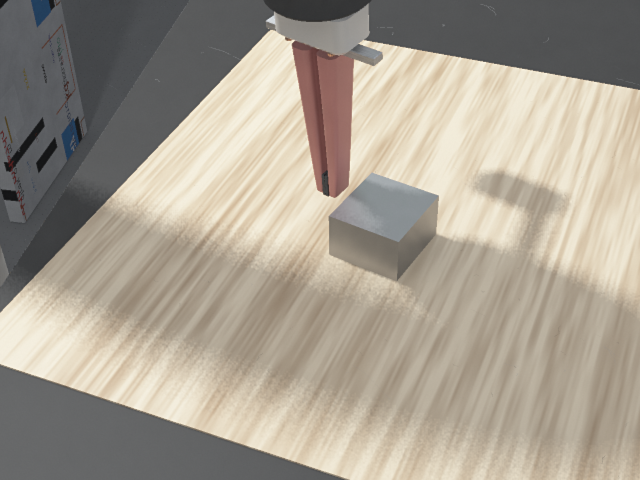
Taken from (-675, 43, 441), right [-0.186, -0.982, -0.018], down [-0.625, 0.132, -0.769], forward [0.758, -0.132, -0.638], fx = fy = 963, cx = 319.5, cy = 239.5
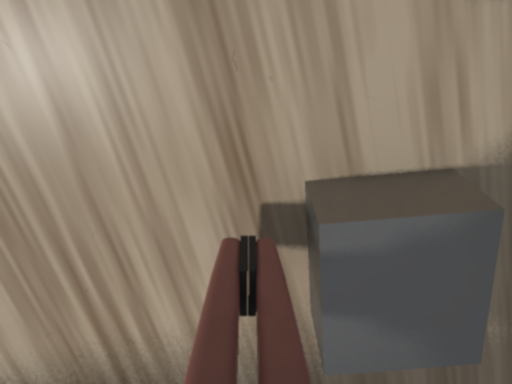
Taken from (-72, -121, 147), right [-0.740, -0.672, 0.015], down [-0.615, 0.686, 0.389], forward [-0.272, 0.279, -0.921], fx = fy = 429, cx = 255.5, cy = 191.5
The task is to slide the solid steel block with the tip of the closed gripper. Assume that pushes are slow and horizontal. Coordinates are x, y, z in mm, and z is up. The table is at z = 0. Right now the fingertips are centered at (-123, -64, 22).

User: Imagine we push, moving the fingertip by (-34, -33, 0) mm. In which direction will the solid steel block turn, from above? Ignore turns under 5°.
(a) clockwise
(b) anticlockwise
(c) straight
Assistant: a

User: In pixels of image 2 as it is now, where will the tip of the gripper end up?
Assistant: (387, 251)
